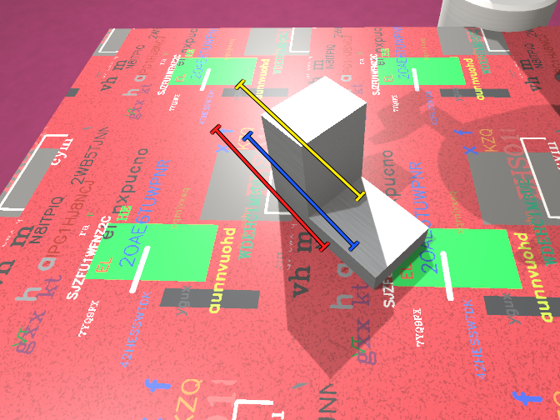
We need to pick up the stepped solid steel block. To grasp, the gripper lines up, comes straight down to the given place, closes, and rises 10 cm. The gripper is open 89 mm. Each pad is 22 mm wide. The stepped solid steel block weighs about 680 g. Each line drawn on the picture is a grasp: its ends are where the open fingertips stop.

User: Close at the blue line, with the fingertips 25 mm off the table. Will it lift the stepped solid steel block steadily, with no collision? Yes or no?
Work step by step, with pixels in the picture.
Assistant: Open fingertips: [247, 136] and [354, 246]
Way in: clear.
The fingers overlap it by 39 mm from their tips.
Width at the pads: 27 mm
Once gripped, the pads press on it head-on.
Weight: about 680 g
Center of mass: [330, 176], 18 mm horizontally from the middle of where it's gripped
The pads can hold that.
Answer: Yes
